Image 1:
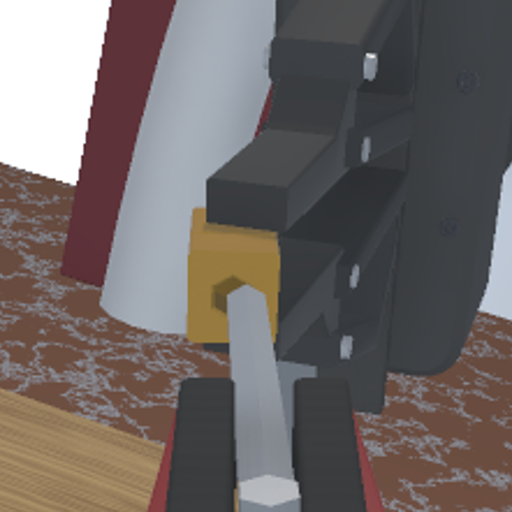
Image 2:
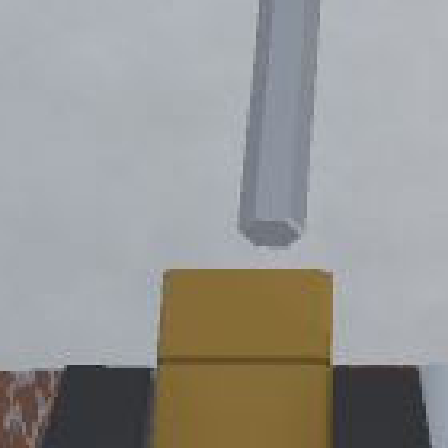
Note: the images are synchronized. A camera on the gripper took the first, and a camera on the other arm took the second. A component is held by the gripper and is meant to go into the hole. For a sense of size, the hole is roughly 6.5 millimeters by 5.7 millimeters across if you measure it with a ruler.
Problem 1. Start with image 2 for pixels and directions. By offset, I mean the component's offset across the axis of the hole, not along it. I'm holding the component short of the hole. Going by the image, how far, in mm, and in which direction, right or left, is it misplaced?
1.6 mm, right
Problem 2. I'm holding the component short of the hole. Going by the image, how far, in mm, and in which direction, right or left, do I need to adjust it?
1.6 mm, left
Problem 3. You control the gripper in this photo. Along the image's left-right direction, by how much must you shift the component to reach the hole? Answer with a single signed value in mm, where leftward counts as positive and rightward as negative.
+1.6 mm
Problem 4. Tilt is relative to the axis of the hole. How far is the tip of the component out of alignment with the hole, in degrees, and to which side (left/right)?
2 degrees, left
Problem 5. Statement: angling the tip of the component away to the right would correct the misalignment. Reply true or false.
true
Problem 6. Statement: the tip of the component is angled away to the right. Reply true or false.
false
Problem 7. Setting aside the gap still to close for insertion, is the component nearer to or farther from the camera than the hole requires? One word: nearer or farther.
nearer
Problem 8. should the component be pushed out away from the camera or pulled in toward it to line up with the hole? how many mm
pushed out away from the camera, 1.9 mm
